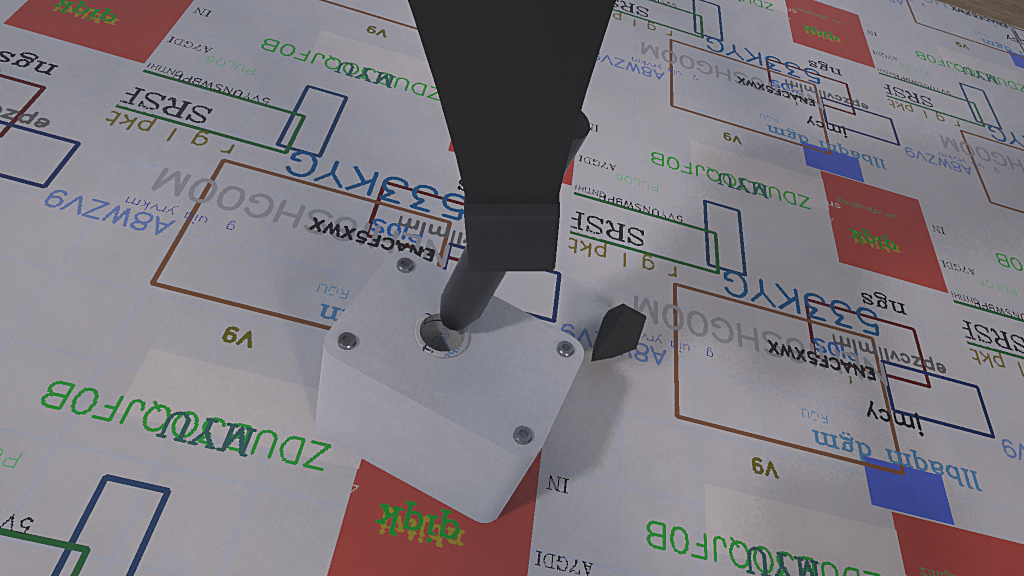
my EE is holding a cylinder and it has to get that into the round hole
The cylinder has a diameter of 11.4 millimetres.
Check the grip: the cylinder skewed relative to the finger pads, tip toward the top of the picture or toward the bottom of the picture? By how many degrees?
6 degrees down
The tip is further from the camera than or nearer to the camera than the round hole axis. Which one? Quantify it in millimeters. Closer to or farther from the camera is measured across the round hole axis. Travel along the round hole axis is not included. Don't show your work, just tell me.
4 mm further
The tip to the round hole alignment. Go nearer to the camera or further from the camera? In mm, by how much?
4 mm nearer
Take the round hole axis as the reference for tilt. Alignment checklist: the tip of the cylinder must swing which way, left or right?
right
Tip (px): [453, 318]
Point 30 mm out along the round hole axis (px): [465, 259]
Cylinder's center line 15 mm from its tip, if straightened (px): [465, 283]
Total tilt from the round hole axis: 6 degrees
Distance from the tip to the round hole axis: 4 mm
